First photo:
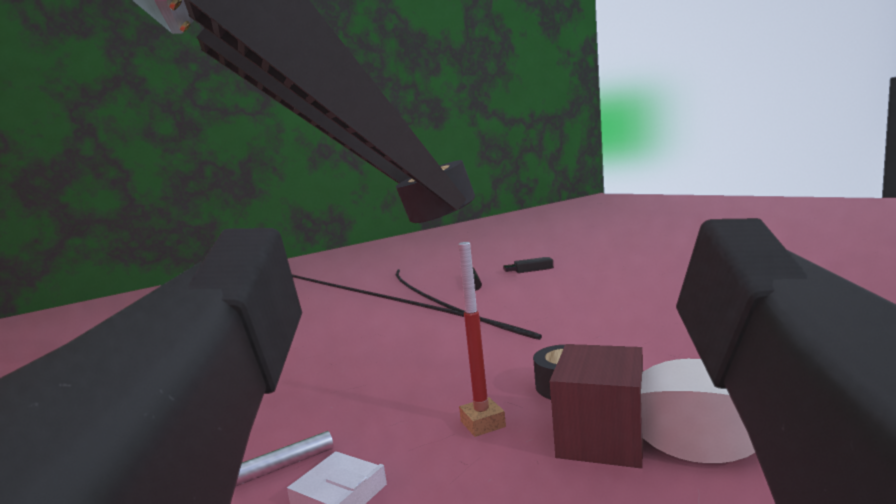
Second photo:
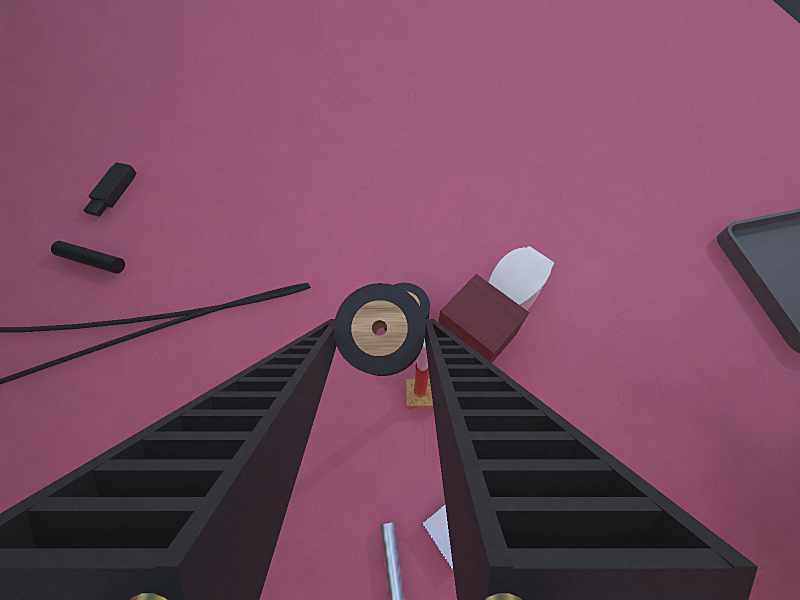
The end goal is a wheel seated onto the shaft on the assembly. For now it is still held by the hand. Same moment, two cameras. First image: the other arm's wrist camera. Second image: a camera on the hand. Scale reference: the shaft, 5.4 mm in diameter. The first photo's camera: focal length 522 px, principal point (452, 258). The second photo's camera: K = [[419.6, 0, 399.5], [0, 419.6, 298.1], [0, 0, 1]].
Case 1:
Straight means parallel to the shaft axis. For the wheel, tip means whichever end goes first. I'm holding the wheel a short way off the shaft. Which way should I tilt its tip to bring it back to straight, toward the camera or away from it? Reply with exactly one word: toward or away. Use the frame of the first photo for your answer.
toward
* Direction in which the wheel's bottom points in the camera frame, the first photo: [0.35, 0.89, 0.28]
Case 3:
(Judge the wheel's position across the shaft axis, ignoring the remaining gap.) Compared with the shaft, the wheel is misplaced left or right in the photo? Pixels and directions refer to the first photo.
Left
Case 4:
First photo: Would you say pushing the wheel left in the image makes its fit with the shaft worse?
Yes
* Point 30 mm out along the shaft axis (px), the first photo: (457, 176)
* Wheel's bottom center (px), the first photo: (442, 209)
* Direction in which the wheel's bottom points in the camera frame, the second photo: [0.04, 0.21, 0.98]
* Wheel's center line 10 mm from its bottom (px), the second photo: (381, 330)
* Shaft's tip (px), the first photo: (464, 243)
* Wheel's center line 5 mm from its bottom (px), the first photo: (439, 199)
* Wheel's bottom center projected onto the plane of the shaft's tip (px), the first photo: (446, 239)
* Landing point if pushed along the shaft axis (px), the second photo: (384, 346)
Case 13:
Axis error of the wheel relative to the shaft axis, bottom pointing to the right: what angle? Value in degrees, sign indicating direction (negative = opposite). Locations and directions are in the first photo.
+15
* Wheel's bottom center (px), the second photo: (383, 334)
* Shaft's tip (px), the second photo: (424, 342)
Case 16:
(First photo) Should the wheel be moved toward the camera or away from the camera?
toward the camera
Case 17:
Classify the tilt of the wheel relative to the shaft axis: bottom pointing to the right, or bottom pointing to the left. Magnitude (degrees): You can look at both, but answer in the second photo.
Right, 1 degree
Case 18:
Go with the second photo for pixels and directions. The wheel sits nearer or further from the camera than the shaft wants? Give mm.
Nearer, 1.9 mm.
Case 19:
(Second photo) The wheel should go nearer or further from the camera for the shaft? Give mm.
Further, 1.9 mm.
